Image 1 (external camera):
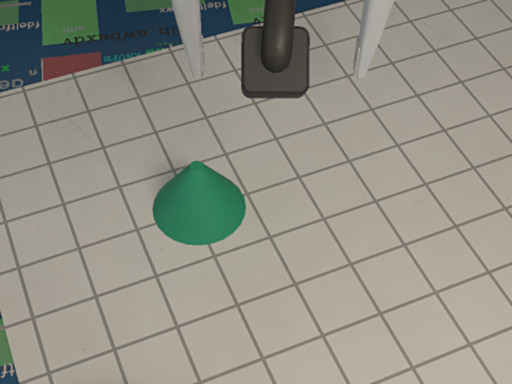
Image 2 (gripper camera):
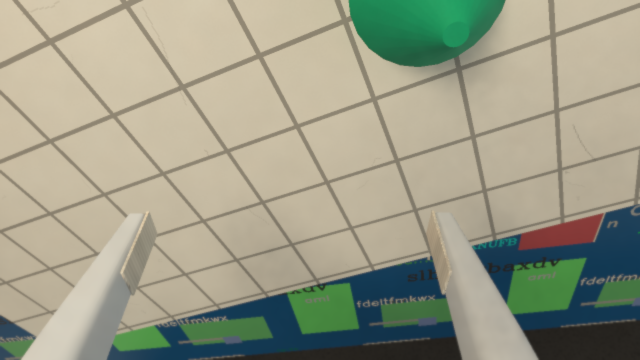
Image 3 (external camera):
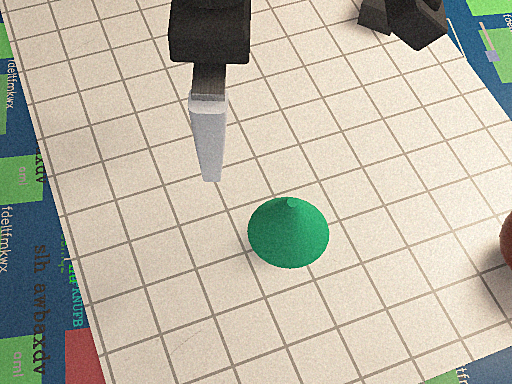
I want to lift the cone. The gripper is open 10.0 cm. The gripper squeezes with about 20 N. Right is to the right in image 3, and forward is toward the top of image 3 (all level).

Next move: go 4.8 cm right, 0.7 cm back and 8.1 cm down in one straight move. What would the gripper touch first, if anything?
The cone
